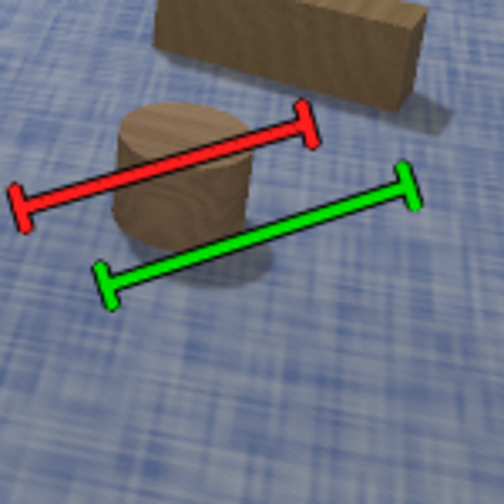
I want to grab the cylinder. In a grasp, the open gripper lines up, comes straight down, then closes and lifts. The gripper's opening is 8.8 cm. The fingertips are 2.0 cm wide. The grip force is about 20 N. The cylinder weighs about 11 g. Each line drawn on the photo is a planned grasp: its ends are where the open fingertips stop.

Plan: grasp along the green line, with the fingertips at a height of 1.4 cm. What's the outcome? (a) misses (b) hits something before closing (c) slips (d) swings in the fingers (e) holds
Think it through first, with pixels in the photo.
Open fingertips: (106, 285) and (408, 186)
Way in: clear.
Between the pads: nothing. They close 0.5 cm to the side of it.
Answer: a
